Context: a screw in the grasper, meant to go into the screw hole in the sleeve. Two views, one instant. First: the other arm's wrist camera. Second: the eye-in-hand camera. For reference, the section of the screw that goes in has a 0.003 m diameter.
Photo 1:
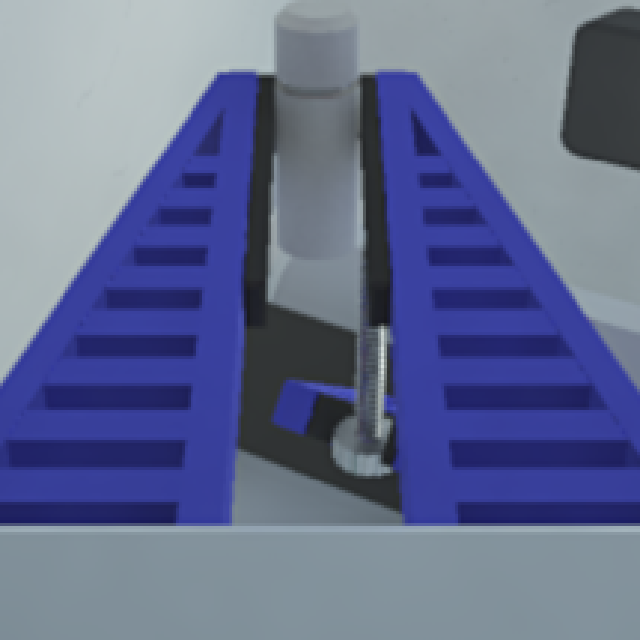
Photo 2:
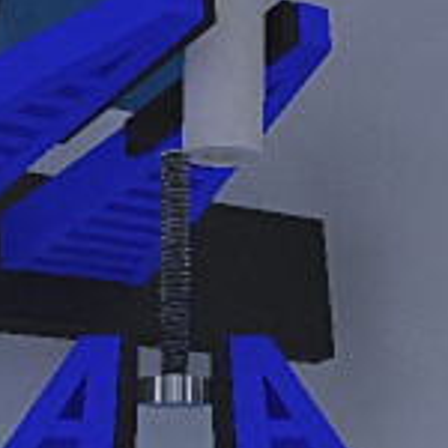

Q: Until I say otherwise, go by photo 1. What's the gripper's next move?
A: Move the screw 5.7 mm left and 0.5 mm towards the camera. Then slide it straight in.
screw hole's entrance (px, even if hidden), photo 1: (317, 241)
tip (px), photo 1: (375, 244)
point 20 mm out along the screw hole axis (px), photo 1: (317, 415)
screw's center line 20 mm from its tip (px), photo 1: (369, 416)
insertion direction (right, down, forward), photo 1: [0.00, -0.94, -0.35]
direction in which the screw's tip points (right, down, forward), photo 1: [0.02, -0.93, -0.36]
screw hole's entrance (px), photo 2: (222, 156)
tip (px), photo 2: (174, 152)
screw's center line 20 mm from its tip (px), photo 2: (174, 356)
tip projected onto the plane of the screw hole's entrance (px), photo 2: (174, 146)
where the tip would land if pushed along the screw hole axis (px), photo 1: (375, 239)
